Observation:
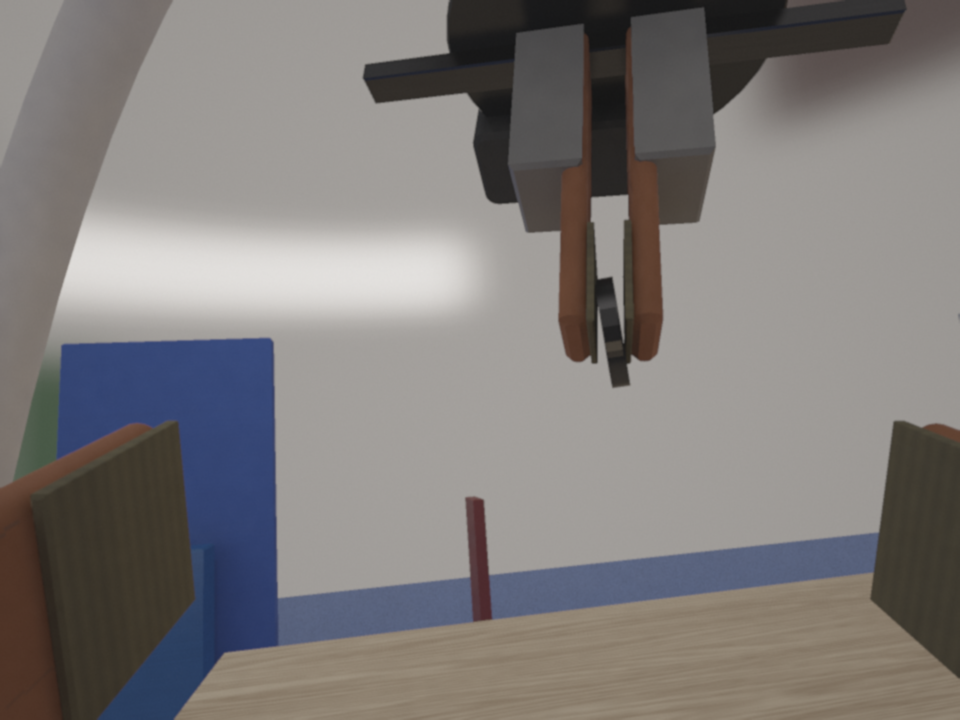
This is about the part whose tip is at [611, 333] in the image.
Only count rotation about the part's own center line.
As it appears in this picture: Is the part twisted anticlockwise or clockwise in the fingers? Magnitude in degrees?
8° anticlockwise
